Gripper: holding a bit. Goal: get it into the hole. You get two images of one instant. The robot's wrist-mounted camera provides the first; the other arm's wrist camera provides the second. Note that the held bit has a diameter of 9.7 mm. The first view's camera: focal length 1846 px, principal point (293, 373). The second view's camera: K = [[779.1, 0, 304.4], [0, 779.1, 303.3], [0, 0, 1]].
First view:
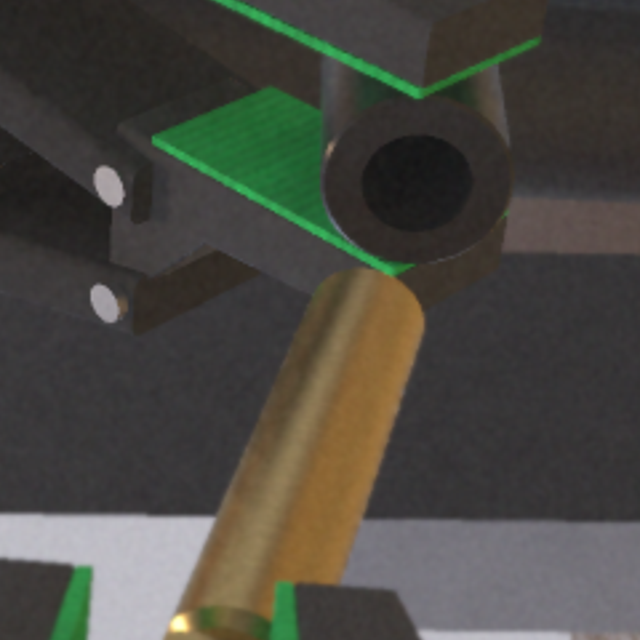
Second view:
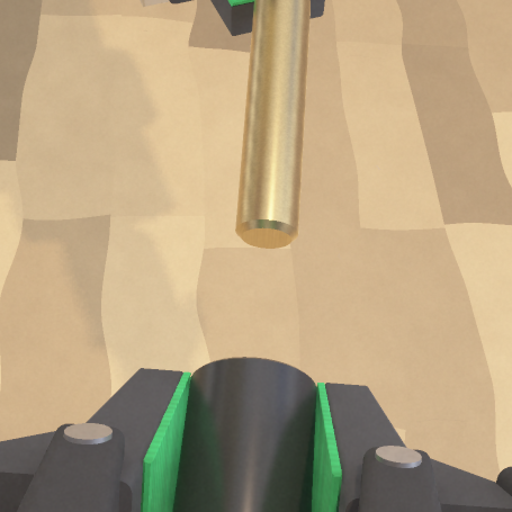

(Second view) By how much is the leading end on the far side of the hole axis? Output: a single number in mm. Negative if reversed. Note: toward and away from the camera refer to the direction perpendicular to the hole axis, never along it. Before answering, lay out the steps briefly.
The second view: leading end at (266, 238), hole at (253, 384)
The first view: leading end at (368, 313), hole at (417, 184)
Let g be the gap along the axis, d the offset away from the second view's camera, and s the offset to the right in the second view
s ≈ -0.1 mm
In the second view it looks 22.3 mm out along the axis: 0.91 g - 0.42 d = 22.3
In the first view it looks -4.8 mm across the axis (right is positive): 0.98 d - 0.18 s = -4.8
Solving: g = 22.2 mm, d = -4.9 mm
So: -4.9

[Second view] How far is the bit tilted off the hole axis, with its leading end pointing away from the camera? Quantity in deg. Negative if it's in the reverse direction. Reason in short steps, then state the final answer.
Leading end at (266, 238)
30 mm back along its center line: (277, 72)
If it were straight, that would be at (279, 97)
The difference has a component of 28.3 px towards the camera
At about 4.45 px/mm, that's 28.3 / 4.45 = 6.4 mm
Its back end leans asin(6.4 / 30) = 12° that way, so its leading end points away from the camera
So: 12

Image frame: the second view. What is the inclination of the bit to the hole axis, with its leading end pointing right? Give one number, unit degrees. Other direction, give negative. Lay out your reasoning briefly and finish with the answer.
Leading end at (266, 238)
30 mm back along its center line: (277, 72)
If it were straight, that would be at (279, 97)
The difference has a component of 3.5 px left
At about 5.92 px/mm, that's 3.5 / 5.92 = 0.6 mm
Its back end leans asin(0.6 / 30) = 1° that way, so its leading end points right
So: 1
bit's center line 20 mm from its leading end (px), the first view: (315, 450)
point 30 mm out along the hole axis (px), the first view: (430, 372)
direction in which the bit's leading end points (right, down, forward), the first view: [0.23, -0.54, 0.81]
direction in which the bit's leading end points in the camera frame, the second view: [-0.05, 0.95, -0.32]
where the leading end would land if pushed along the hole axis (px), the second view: (254, 369)
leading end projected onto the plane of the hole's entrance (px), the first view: (365, 179)

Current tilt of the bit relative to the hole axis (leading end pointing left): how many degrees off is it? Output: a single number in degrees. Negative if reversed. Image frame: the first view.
-12

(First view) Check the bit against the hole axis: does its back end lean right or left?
left
